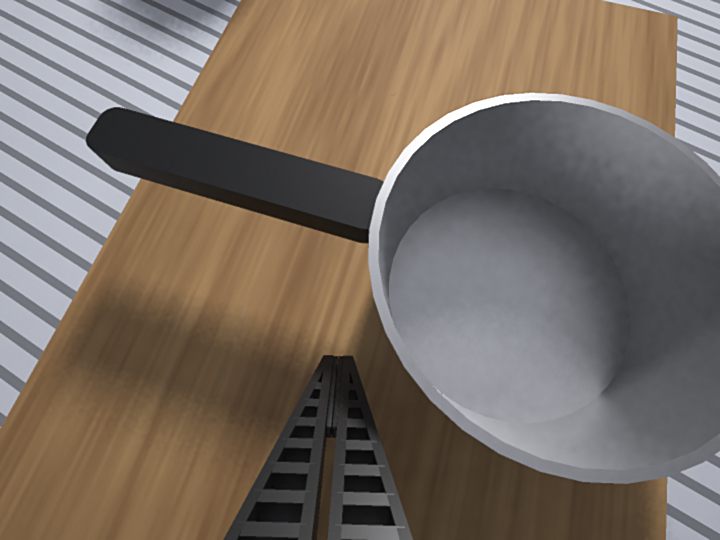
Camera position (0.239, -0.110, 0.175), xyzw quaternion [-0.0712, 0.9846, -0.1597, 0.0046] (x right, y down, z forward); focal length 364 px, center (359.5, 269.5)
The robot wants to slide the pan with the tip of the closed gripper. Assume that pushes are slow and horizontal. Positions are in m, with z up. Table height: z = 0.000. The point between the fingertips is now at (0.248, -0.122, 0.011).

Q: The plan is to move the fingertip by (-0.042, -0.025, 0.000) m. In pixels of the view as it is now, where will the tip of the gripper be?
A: (437, 317)

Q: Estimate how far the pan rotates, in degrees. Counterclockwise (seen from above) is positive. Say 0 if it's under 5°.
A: 0

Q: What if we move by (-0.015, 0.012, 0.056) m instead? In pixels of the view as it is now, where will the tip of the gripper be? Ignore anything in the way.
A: (375, 395)
